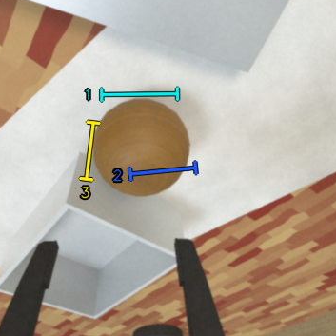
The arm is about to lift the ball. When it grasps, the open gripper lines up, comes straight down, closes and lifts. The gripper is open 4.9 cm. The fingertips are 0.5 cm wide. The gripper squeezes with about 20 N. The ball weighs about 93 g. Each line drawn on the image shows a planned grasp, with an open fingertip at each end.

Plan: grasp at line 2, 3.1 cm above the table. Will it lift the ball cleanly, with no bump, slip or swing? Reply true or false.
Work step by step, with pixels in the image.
Open fingertips: (130, 174) and (195, 167)
Way in: a finger hits the ball at (128, 194).
Answer: false
